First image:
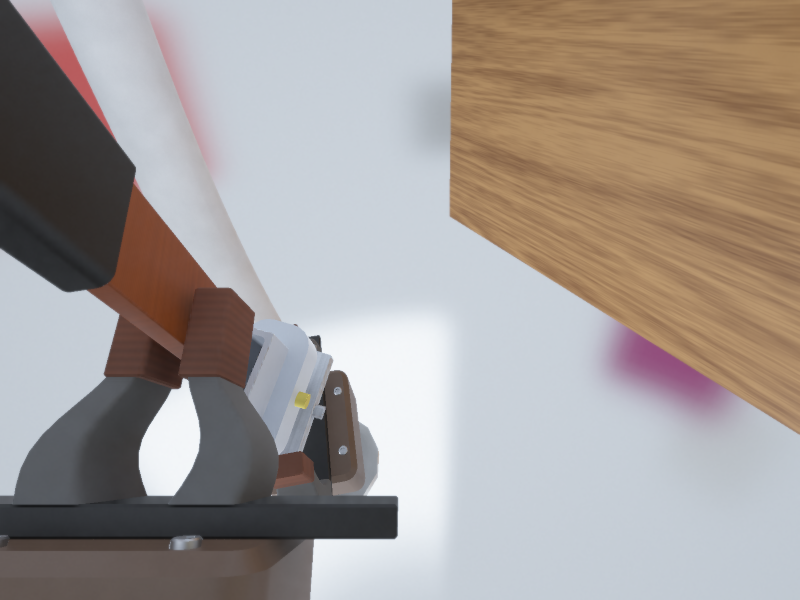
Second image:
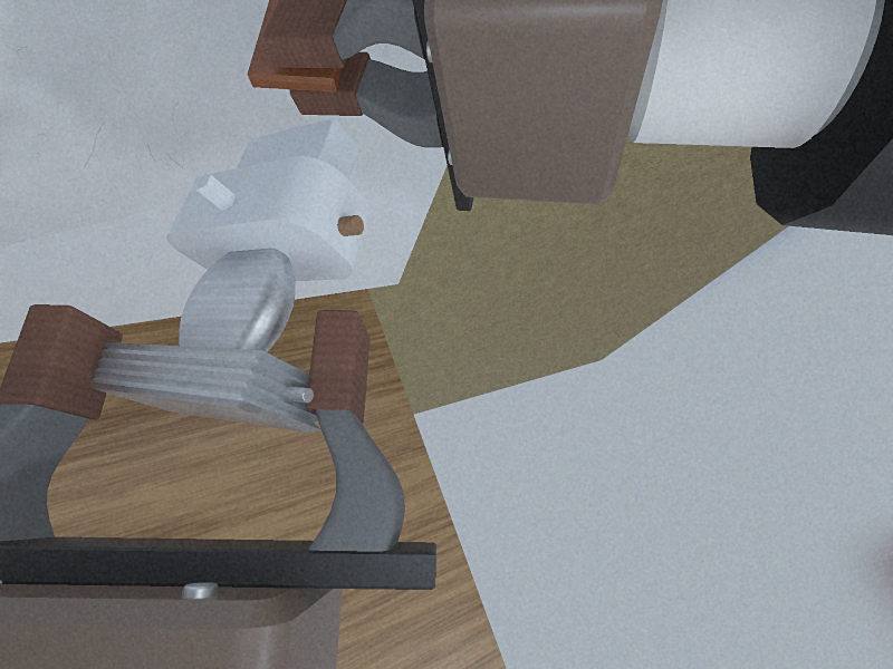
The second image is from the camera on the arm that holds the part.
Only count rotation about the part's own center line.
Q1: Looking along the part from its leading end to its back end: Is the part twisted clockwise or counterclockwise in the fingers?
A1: clockwise
